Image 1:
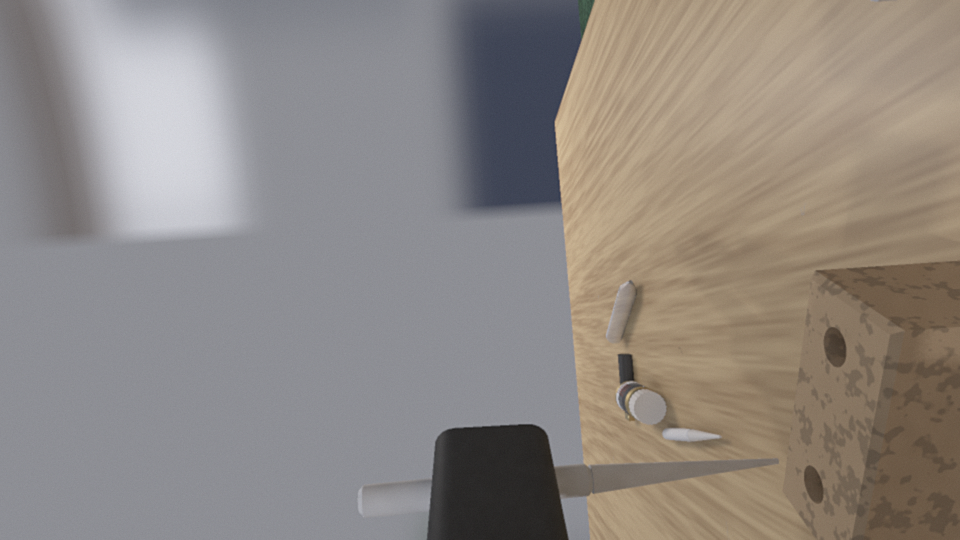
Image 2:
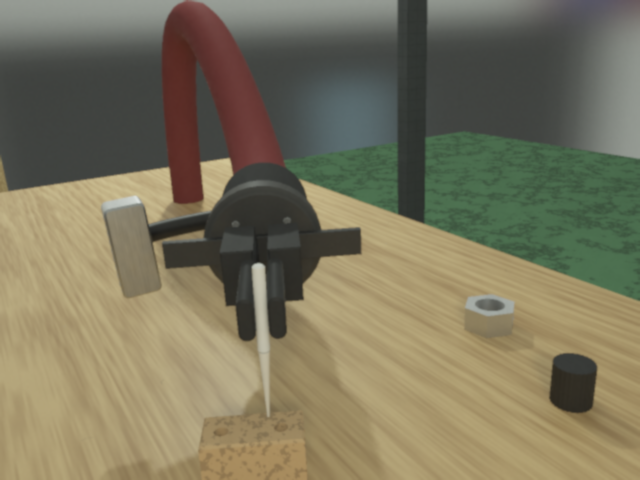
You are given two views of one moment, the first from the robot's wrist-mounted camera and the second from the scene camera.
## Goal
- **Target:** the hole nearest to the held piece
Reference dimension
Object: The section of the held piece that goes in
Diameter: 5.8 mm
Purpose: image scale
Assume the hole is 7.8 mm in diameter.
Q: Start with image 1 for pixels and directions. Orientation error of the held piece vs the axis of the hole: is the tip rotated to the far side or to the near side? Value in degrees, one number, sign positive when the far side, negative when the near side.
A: 1

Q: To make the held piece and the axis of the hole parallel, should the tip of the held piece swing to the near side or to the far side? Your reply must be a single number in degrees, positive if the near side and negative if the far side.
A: 1

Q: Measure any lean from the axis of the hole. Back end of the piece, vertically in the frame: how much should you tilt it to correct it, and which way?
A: 2°, up

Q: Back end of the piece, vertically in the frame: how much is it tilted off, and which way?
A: 2°, down

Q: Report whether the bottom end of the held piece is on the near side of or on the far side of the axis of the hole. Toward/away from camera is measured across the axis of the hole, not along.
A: Near side

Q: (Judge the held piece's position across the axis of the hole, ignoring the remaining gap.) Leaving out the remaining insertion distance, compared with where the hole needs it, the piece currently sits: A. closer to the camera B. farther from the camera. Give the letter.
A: A
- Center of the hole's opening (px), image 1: (813, 484)
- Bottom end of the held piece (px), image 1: (777, 461)
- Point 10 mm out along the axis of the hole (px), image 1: (766, 487)
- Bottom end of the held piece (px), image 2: (268, 416)
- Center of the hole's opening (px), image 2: (281, 427)
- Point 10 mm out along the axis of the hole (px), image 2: (279, 411)
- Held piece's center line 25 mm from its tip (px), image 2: (265, 375)
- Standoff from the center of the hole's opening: 8.0 mm
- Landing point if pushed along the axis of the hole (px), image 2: (269, 428)
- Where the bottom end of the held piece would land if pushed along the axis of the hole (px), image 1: (816, 458)

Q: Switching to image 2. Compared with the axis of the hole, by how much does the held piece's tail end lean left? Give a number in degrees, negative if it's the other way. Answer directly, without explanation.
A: -1

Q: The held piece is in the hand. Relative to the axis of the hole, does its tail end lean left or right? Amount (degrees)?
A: 1° right

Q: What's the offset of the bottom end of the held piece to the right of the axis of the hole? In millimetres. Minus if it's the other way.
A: -6.3
